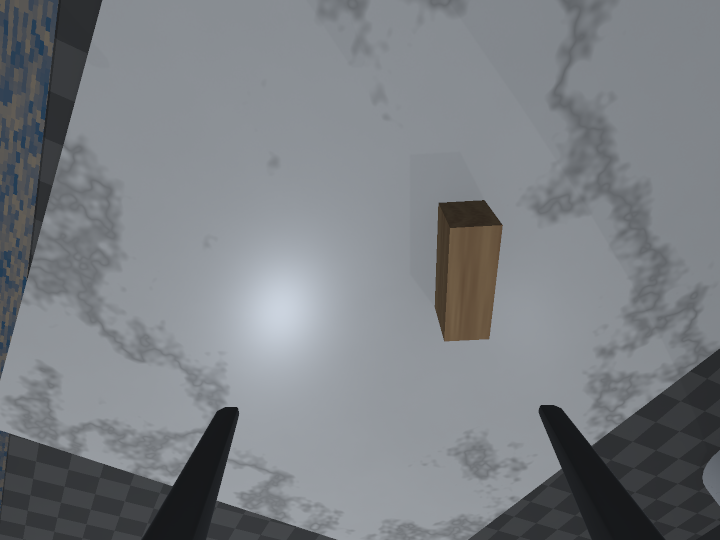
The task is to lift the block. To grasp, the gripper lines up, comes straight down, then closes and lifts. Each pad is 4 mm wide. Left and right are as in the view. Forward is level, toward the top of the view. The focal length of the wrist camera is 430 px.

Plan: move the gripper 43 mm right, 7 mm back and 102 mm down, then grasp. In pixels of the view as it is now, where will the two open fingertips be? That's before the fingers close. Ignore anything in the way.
(368, 268) and (545, 267)

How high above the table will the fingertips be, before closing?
8 mm

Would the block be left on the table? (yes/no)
no

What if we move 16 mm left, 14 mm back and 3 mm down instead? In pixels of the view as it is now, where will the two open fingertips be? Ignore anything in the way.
(197, 434) and (478, 431)

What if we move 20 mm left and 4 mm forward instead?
(171, 403) and (476, 401)
